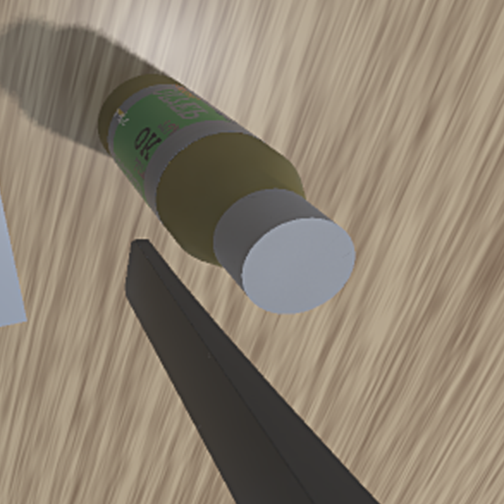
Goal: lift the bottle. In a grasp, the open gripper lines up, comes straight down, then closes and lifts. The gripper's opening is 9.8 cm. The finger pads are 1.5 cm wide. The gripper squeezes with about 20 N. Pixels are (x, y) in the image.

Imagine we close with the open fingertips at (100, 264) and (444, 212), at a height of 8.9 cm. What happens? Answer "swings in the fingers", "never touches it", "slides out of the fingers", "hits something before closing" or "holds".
holds
